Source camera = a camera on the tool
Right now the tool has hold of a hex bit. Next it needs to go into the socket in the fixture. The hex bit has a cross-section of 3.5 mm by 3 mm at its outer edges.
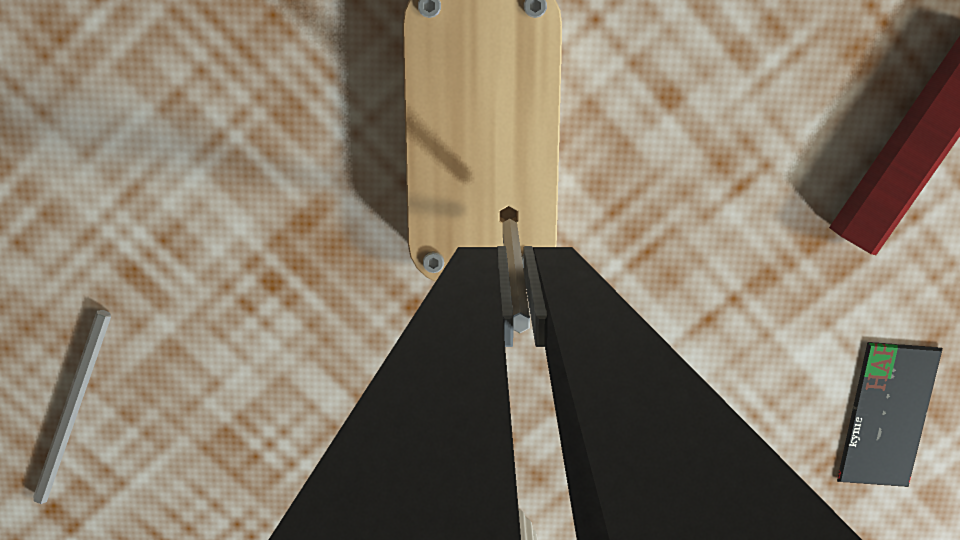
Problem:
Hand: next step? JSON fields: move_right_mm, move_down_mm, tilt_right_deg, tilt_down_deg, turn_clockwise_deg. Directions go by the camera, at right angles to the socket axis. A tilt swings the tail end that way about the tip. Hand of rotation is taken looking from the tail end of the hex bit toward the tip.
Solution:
{"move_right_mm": 0.0, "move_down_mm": -0.2, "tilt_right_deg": 0, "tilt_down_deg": -1, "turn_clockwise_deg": 0}
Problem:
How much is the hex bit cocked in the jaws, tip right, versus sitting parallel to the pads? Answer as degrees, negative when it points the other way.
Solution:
0
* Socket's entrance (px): [508, 216]
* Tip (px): [509, 226]
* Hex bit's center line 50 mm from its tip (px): [519, 314]
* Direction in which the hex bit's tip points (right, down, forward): [0.00, -0.31, 0.95]
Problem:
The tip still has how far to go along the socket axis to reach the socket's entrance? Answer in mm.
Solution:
Hard to tell when looking along the axis: probably 0 to 17 mm. A look from the side would help.
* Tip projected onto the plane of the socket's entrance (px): [508, 216]
